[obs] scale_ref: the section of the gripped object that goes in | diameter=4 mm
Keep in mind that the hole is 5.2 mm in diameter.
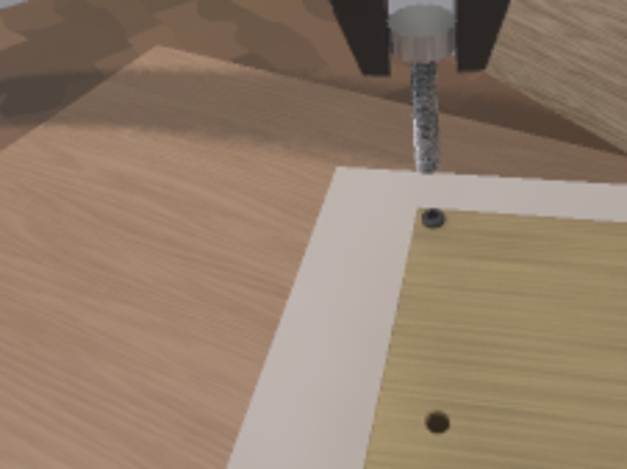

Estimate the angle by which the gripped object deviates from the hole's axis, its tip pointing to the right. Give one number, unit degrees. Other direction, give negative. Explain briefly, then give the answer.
Tip at (427, 167)
20 mm back along its center line: (423, 60)
If it were straight, that would be at (423, 60)
The difference has a component of 0.0 px to the right
At about 7.07 px/mm, that's 0.0 / 7.07 = 0.0 mm
Its back end leans asin(0.0 / 20) = 0° that way
Answer: 0
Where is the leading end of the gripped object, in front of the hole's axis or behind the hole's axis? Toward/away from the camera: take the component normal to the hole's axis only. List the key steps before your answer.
Tip at (427, 167), hole at (438, 421)
Gap along the axis ≈ 68.1 mm
Pushed straight in, it lands at (437, 392)
Its miss has a component of 28.4 px away from the viewer
Scale that way ≈ 4.13 px/mm
Offset = 28.4 / 4.13 = 6.9 mm
Answer: Behind
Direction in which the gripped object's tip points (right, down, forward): [0.05, 0.76, 0.65]
